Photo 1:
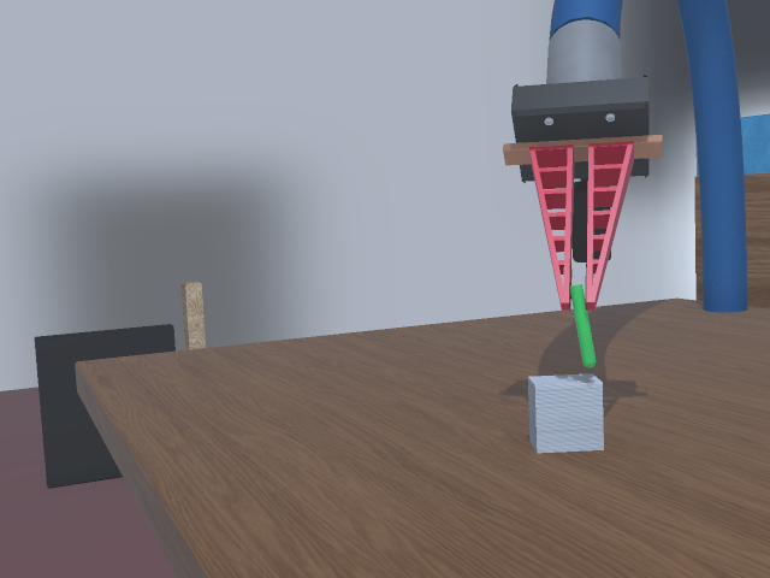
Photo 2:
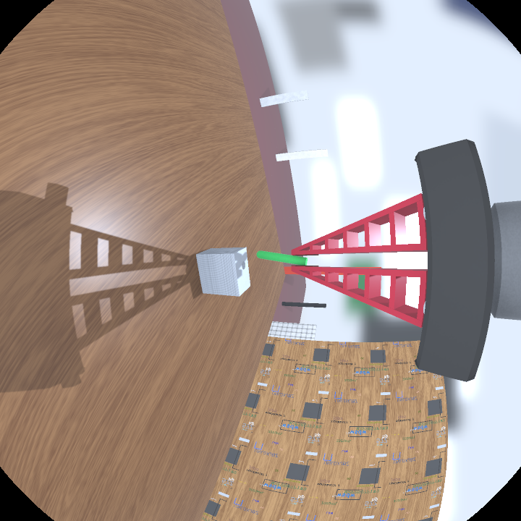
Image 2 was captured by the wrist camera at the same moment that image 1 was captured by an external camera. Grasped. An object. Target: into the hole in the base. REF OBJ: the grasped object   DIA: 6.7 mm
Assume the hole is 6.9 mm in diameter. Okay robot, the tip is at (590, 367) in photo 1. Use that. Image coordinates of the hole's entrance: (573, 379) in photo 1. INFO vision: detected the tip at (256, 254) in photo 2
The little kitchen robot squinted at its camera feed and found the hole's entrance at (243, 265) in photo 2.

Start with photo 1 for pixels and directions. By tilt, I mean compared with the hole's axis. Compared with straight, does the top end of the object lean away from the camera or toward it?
away
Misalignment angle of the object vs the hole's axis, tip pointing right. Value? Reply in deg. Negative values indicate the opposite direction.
8
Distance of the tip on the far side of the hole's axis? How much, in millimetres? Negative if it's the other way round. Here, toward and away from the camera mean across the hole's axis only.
-9.5
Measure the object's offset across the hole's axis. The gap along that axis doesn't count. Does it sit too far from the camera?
No.
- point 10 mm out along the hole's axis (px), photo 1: (572, 361)
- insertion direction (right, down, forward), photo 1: [0.05, 0.99, 0.10]
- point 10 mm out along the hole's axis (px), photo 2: (254, 265)
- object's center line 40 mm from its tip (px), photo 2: (302, 261)
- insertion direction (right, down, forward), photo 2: [-0.94, 0.00, 0.34]
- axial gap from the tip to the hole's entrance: 8.4 mm
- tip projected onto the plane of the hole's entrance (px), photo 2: (248, 254)
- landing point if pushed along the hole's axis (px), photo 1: (590, 383)
